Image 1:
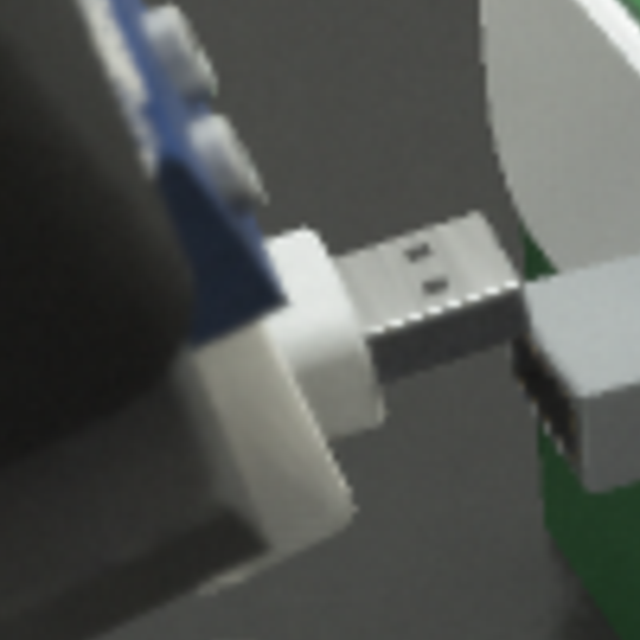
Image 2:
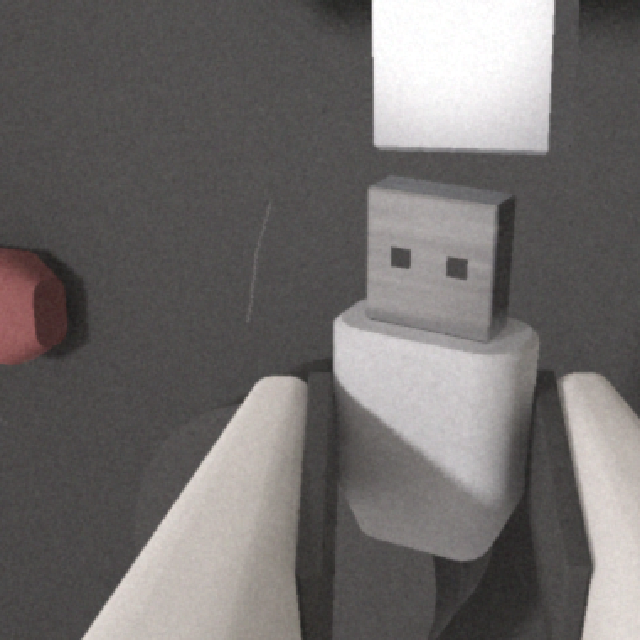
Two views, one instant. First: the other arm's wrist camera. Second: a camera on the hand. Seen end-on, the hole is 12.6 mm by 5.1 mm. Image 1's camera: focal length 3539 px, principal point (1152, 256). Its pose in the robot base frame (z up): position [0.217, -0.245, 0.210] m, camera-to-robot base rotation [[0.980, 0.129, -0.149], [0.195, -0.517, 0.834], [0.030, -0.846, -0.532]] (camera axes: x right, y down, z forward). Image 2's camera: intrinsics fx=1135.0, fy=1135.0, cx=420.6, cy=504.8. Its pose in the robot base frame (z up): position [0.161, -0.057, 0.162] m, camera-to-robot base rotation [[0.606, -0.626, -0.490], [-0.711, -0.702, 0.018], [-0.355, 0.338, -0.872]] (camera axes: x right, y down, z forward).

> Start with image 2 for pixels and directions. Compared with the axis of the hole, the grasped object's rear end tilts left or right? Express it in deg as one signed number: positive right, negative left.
-2.0
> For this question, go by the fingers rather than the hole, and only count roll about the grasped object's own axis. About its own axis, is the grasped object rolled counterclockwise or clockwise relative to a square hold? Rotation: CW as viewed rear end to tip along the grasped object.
Counterclockwise
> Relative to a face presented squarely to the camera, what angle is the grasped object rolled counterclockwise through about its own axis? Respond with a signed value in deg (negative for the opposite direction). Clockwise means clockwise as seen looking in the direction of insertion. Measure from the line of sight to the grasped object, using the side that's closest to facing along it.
23.0
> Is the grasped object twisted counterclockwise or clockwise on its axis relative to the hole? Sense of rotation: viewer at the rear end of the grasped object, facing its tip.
Counterclockwise
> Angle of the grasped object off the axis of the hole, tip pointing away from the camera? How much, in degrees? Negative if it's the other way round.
-9.6
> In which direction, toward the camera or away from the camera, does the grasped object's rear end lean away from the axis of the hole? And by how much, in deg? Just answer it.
Away, 9.6°
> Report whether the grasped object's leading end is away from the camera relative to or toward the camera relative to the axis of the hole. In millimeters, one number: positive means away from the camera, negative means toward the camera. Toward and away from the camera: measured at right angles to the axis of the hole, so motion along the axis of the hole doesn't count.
-12
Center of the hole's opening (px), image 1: (544, 390)
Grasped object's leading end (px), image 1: (508, 270)
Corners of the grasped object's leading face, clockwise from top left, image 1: (481, 209), (522, 282), (536, 334), (495, 259)
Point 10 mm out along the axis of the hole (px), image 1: (418, 424)
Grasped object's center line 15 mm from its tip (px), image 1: (310, 336)
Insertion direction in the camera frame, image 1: [0.88, -0.23, 0.42]
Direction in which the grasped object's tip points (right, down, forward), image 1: [0.91, -0.31, 0.28]
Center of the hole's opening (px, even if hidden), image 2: (474, 149)
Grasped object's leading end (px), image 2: (441, 190)
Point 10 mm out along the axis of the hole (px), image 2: (472, 257)
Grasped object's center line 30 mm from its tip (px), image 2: (428, 496)
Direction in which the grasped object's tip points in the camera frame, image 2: [0.03, -0.86, -0.51]
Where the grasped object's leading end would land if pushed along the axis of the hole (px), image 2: (442, 159)
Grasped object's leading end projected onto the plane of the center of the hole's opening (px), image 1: (540, 262)
